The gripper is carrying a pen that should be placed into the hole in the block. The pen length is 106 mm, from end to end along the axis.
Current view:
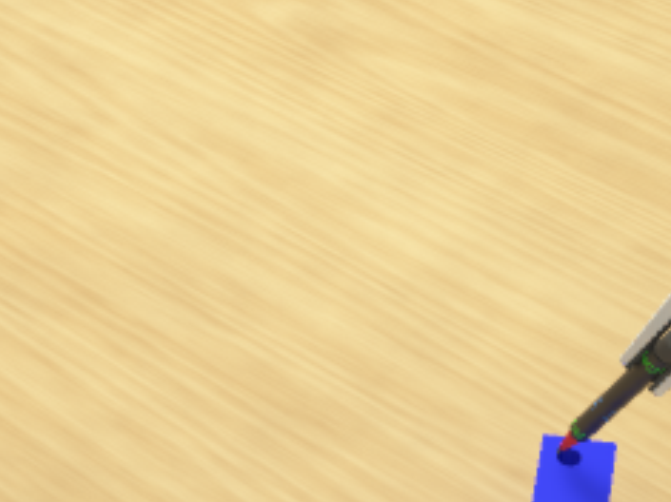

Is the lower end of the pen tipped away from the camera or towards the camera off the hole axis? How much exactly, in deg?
away, 19°
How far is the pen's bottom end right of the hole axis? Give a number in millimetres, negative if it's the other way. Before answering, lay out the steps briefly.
Lower end at (557,452), hole at (569,457)
Gap along the axis ≈ 2.2 mm
Pushed straight in, it lands at (556,456)
Its miss has a component of 12.7 px left
Scale that way ≈ 2.41 px/mm
Offset = 12.7 / 2.41 = 5.3 mm
=> -5.3
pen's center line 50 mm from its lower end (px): (609,403)
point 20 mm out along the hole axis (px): (573,422)
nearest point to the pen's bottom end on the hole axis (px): (569,453)
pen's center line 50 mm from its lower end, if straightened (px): (567,360)
